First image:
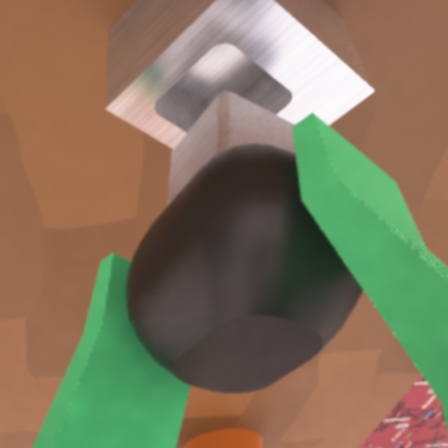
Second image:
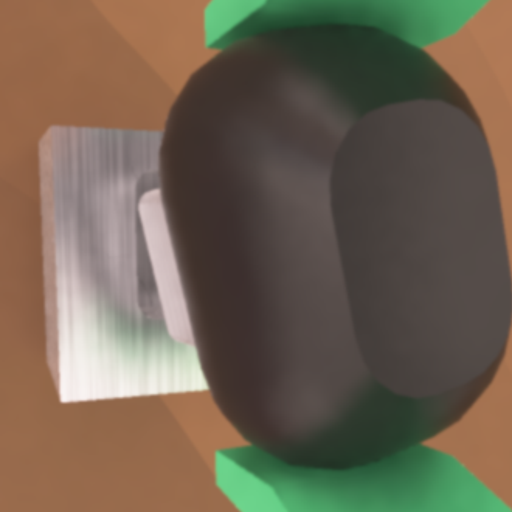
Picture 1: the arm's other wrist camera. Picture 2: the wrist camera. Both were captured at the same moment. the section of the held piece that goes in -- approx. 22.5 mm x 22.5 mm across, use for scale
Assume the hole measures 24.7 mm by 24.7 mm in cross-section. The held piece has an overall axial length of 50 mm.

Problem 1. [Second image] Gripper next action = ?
Tilt the held piece's tail end 5° down in the image and 4° towards the camera, pivoting on its tip. Turn it 12° clockwise, as seen from its tail end. Shift the held piece 1 mm up in the image and 2 mm away from the camera. Then push it straight in.
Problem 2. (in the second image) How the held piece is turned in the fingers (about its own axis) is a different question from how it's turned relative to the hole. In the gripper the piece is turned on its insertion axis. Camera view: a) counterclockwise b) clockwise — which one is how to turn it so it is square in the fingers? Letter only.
b
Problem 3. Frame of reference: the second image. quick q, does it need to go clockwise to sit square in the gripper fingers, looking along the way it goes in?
yes
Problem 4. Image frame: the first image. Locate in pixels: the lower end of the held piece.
(238, 142)
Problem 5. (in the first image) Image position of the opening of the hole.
(224, 102)
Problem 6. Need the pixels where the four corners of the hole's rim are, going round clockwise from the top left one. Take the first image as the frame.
(147, 108), (223, 37), (298, 97), (224, 156)
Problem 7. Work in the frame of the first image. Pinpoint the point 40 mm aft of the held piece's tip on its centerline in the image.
(243, 303)
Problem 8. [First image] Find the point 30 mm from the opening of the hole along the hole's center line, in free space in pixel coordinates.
(241, 201)
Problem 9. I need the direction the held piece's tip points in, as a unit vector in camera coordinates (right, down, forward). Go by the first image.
[-0.02, -0.72, 0.69]
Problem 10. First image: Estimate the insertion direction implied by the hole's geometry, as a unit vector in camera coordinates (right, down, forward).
[-0.12, -0.72, 0.68]
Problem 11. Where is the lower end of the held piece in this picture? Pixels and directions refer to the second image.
(221, 254)
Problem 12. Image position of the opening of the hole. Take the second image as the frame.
(209, 245)
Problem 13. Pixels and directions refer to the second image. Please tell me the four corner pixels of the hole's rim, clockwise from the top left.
(134, 168), (277, 173), (275, 313), (137, 320)
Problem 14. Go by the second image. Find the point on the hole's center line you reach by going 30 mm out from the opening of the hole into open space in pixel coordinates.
(273, 258)
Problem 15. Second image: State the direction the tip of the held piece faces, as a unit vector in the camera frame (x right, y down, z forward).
[-0.45, -0.08, 0.89]
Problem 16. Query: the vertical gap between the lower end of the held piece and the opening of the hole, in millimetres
13 mm
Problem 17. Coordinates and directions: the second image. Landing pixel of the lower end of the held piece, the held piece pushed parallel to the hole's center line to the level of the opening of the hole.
(199, 249)
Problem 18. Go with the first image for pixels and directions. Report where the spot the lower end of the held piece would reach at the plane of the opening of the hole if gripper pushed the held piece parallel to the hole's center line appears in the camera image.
(231, 104)
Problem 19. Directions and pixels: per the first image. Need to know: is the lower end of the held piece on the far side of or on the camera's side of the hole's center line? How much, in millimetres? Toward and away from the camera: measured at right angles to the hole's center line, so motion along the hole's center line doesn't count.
Far side, 1 mm
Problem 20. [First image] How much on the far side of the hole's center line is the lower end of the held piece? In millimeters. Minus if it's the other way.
+1
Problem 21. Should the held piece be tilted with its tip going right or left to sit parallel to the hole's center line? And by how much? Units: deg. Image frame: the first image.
Left, 6°
